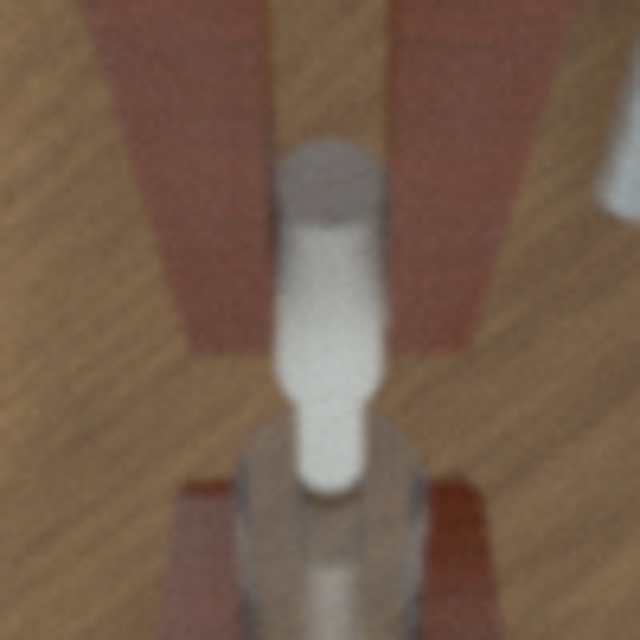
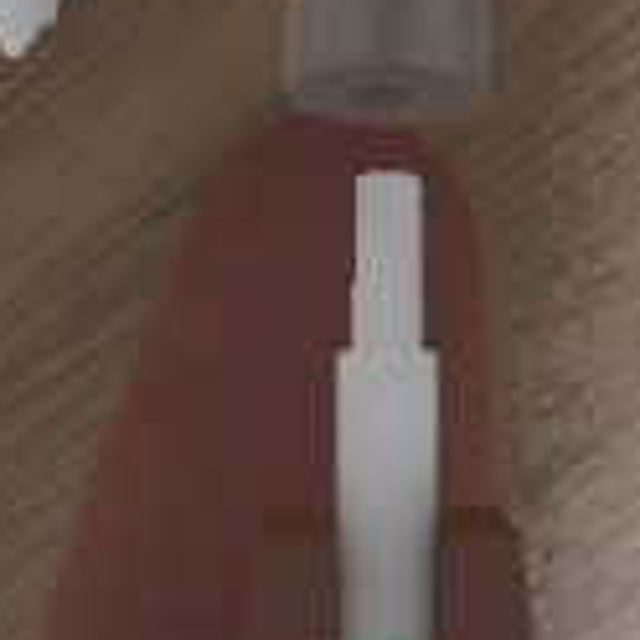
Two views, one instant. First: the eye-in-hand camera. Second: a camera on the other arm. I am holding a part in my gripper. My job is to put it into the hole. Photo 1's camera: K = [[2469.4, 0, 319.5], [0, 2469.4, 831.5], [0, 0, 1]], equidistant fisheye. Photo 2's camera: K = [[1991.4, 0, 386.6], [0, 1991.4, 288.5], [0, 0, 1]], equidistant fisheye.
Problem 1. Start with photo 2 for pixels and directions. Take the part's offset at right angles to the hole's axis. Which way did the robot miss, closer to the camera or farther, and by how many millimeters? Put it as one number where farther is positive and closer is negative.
-2 mm
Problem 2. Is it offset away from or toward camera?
Toward
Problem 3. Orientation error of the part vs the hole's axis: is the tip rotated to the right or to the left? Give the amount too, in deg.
0°
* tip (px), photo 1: (329, 464)
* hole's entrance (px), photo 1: (330, 482)
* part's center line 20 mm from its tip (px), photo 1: (329, 303)
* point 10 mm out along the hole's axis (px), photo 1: (330, 410)
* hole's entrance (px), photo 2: (387, 96)
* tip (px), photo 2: (387, 179)
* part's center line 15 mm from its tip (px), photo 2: (387, 398)
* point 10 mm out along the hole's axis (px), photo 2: (386, 234)
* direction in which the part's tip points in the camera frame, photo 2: [0.00, -0.98, 0.21]
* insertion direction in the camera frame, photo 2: [0.00, -0.98, 0.21]
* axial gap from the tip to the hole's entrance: 7 mm
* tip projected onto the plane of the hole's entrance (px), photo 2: (388, 85)
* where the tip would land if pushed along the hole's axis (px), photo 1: (329, 511)
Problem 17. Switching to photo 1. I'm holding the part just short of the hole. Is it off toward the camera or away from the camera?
It's off toward the camera.
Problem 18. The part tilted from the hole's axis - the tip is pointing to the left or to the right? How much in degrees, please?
0°
